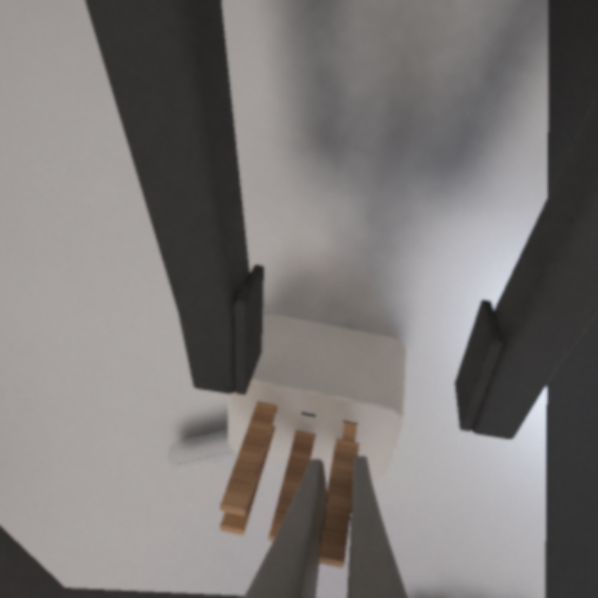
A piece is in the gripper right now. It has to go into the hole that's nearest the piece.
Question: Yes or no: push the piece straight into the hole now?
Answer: Yes. It's lined up and straight, so push it straight in.
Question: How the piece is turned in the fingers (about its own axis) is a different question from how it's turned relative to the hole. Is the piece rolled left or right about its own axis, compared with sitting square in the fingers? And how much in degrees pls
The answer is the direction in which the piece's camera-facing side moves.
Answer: Unclear from this view: probably between 19° left and 24° right. I'd look again from closer, or from another side.
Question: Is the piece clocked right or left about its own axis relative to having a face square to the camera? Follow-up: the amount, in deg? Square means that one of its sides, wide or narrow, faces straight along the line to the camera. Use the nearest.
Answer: Hard to tell from this view: probably between 22° left and 22° right. I'd look again from closer, or from another side.
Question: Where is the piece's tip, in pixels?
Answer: (350, 423)
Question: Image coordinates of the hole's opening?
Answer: (350, 423)
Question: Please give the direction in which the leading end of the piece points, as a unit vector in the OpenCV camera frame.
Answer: [0.13, -0.56, 0.82]
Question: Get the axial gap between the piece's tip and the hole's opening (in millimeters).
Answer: 0
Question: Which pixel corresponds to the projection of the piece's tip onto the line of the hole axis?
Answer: (350, 423)
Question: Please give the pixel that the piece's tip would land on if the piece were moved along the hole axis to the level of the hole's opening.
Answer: (350, 423)
